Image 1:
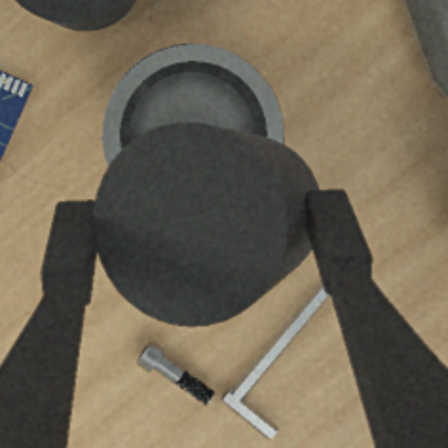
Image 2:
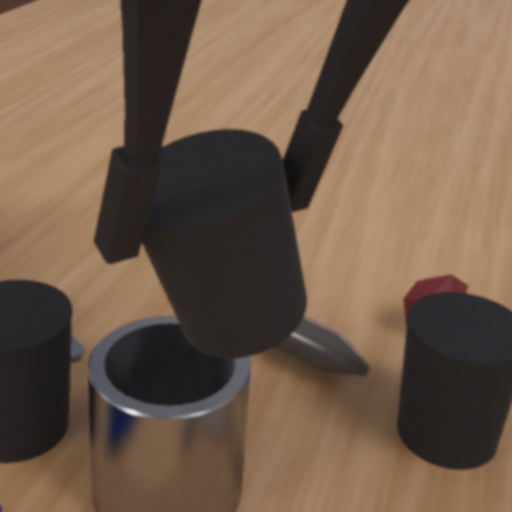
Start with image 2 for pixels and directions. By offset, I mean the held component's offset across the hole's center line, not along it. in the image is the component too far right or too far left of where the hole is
too far right
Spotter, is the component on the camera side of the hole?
Yes
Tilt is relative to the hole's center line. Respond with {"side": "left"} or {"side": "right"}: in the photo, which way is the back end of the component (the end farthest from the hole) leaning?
{"side": "left"}
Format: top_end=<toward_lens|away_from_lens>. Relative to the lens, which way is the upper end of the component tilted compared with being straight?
top_end=toward_lens
